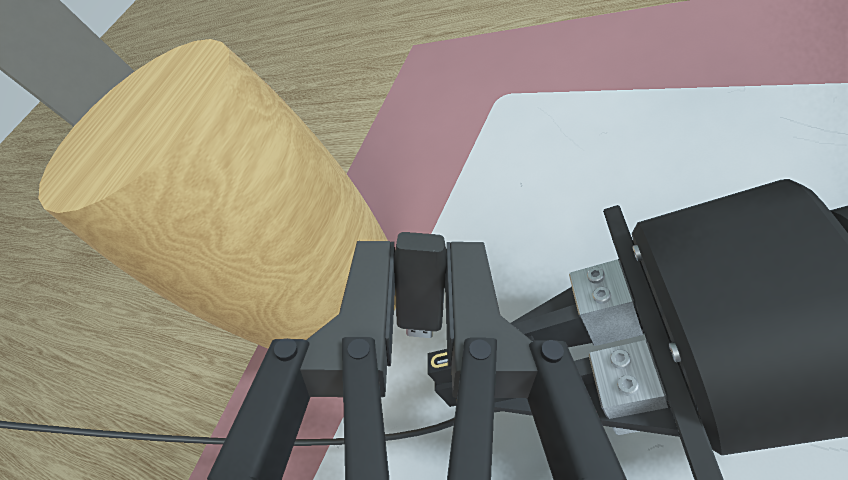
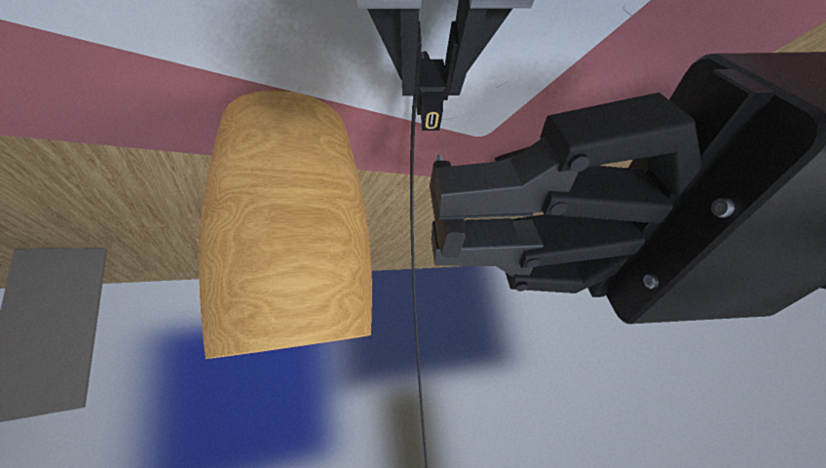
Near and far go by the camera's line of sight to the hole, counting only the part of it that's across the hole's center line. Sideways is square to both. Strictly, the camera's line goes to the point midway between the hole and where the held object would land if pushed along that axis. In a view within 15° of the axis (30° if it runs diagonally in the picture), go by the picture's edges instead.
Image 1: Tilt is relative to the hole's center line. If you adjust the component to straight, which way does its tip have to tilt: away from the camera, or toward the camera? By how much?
Toward the camera, 15 degrees

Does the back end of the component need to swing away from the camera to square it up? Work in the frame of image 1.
Yes

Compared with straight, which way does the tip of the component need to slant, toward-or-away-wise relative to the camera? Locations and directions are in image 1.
Toward the camera

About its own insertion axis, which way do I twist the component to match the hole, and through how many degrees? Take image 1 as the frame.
Counterclockwise, through 5 degrees.

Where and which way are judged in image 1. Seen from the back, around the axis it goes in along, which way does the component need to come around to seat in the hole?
Counterclockwise

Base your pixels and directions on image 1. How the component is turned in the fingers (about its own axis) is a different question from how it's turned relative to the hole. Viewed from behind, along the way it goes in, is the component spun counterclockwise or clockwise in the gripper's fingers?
clockwise

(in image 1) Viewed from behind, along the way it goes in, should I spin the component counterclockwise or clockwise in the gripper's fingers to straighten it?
counterclockwise

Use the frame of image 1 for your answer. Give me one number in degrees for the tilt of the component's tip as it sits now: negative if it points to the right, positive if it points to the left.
+20°

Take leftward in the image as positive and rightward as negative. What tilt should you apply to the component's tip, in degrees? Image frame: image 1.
-20°

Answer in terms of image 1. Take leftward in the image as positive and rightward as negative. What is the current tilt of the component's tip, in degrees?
20°

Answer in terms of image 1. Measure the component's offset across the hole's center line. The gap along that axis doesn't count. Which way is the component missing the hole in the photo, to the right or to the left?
It's missing it to the left.
